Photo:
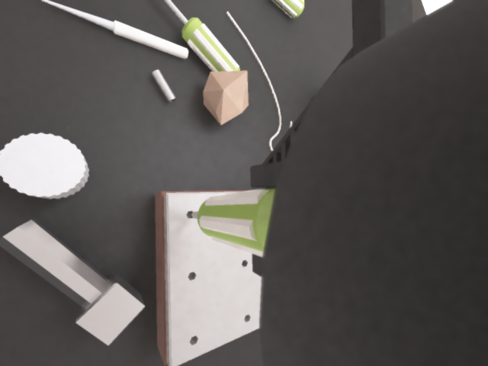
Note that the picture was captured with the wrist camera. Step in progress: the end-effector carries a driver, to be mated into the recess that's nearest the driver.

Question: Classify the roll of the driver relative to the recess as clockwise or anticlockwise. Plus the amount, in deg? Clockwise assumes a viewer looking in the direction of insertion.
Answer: Hard to tell from this view: probably between 12 degrees clockwise and 21 degrees anticlockwise. A closer look or another angle would help.

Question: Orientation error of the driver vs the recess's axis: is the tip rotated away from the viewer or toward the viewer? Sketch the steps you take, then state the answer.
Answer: If it were straight, the driver would be seen about 19° from end-on
It's seen about 17° from end-on
Its back end leans 19 - 17 = 2° toward the viewer, so its tip points away from the viewer
Answer: away

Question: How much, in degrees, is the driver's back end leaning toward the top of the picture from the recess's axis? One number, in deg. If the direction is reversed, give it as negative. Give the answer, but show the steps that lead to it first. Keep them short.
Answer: Tip at (195, 214)
50 mm back along its center line: (223, 217)
If it were straight, that would be at (227, 216)
The difference has a component of 0.8 px toward the bottom of the picture
At about 1.97 px/mm, that's 0.8 / 1.97 = 0.4 mm
Its back end leans asin(0.4 / 50) = 0° that way
Answer: 0
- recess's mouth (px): (190, 214)
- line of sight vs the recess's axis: 18 degrees
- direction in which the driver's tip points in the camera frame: [-0.52, 0.09, 0.85]
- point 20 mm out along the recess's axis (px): (199, 215)
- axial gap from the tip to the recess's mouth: 10.4 mm
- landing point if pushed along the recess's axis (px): (190, 214)
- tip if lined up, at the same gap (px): (195, 214)
